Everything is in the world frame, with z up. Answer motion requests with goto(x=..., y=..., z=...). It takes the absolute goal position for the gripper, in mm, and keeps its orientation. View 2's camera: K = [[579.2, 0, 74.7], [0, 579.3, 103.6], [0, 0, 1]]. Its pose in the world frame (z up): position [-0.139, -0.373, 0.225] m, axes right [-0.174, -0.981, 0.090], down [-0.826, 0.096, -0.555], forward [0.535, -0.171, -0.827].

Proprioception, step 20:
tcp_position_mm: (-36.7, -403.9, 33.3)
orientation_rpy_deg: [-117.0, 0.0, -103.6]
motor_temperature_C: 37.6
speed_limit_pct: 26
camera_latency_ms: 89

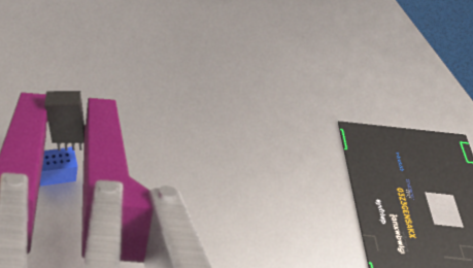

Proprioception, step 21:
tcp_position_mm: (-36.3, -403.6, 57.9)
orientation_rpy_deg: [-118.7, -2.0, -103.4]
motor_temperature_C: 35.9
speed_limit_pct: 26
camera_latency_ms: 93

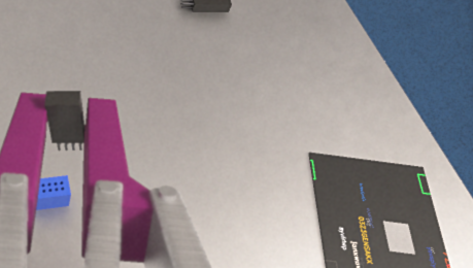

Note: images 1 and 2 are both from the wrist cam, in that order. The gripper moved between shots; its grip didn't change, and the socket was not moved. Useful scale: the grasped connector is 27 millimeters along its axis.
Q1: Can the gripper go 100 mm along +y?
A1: goto(x=-36.3, y=-303.6, z=57.9)

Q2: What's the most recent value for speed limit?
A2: 26%
